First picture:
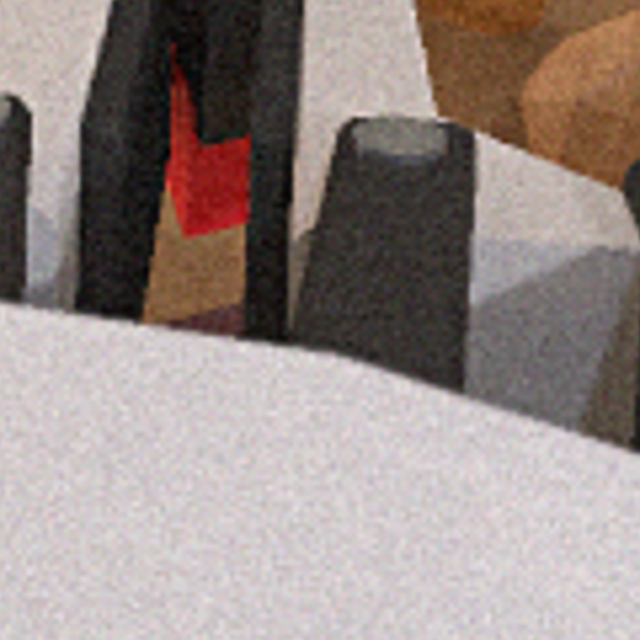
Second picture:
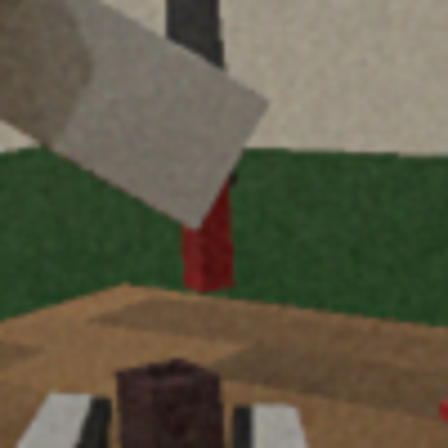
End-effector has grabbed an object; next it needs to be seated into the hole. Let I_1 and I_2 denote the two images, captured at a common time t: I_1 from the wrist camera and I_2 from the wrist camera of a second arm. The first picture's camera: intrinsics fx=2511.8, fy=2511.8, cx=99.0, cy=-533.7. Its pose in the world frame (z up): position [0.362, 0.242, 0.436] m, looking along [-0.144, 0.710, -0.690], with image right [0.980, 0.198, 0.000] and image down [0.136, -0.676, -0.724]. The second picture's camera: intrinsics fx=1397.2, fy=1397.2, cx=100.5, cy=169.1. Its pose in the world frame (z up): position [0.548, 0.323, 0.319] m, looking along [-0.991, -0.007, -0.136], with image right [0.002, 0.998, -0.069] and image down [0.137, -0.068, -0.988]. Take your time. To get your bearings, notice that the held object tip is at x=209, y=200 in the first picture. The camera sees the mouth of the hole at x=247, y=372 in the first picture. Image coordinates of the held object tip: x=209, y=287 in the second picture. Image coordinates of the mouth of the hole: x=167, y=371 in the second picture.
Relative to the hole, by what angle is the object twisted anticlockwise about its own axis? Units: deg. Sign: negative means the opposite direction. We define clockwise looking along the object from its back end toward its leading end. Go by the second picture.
0.1
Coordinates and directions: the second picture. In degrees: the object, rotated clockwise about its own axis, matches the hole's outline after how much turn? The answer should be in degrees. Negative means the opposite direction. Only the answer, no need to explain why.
0.1
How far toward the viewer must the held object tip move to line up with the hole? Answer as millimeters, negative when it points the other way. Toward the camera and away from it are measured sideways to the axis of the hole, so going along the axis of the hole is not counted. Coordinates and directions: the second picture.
4.6
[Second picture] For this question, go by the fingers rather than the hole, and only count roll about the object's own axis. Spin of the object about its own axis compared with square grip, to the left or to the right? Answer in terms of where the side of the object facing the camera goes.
Right
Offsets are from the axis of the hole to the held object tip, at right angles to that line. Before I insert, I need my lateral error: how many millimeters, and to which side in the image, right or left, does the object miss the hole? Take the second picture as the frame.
6.7 mm, right
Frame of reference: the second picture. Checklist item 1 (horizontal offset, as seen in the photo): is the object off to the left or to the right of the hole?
Right
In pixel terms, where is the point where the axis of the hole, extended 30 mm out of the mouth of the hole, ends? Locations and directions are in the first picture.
x=266, y=151
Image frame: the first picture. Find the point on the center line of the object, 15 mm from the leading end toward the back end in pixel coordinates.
x=216, y=84
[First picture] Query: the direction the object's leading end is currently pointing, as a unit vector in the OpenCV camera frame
[0.00, 0.72, 0.69]
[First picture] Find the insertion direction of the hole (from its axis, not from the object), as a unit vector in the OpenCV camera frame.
[0.00, 0.72, 0.69]
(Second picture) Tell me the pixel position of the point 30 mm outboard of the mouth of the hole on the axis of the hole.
x=153, y=162
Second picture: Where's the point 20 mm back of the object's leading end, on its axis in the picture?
x=200, y=149
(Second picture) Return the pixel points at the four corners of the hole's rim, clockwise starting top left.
x=139, y=370, x=174, y=363, x=195, y=372, x=159, y=380
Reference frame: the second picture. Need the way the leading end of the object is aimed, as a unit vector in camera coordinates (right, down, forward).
[0.07, 0.99, 0.14]
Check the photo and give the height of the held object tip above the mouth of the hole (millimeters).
10.8
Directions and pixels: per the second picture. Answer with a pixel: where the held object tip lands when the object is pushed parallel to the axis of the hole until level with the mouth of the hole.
x=213, y=360
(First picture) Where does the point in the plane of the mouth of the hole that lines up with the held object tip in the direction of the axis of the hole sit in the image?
x=205, y=275
